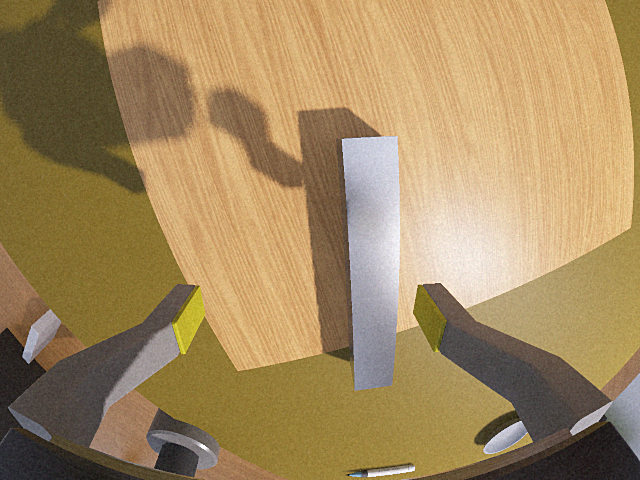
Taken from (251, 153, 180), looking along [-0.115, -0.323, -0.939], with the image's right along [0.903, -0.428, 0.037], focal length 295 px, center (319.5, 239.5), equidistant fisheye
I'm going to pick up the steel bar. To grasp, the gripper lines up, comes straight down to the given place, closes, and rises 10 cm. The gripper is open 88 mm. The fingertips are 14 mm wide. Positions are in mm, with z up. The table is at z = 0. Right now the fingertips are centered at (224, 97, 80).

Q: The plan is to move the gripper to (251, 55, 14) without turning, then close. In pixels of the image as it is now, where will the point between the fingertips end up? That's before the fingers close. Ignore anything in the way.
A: (374, 281)

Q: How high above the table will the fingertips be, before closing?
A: 14 mm

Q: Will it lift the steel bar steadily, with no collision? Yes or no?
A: Yes

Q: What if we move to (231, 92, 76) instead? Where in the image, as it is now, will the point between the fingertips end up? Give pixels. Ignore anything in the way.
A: (328, 299)

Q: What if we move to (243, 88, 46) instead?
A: (350, 264)

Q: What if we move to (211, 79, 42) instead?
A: (301, 299)

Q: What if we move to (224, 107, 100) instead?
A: (294, 309)

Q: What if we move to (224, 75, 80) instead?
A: (331, 339)

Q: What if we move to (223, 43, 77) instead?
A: (355, 379)

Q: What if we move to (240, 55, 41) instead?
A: (366, 309)

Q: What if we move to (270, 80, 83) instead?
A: (431, 290)
